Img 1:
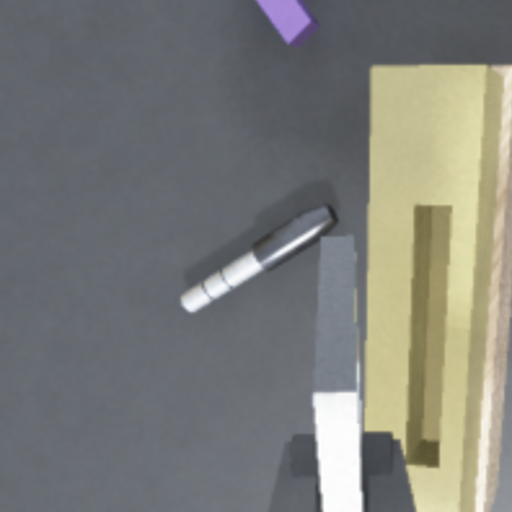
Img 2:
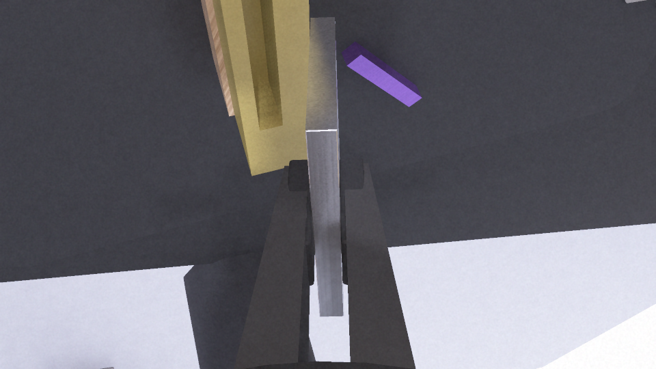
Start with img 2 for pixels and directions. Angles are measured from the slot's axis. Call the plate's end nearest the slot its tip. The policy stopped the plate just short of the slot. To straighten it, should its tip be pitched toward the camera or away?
Its tip should be pitched toward the camera.
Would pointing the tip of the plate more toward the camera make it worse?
No
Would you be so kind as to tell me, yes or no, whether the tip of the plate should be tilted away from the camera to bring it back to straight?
No
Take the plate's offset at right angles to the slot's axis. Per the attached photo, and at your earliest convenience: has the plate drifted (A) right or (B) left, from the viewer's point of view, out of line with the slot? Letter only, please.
A
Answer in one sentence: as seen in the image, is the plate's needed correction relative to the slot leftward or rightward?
Its needed correction is leftward.
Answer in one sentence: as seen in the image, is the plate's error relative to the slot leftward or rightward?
Its error is rightward.
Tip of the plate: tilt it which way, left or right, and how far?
12.1° to the left
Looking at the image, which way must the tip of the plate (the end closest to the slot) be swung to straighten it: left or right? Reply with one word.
left
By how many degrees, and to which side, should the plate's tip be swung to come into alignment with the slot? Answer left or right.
12.1 degrees, left
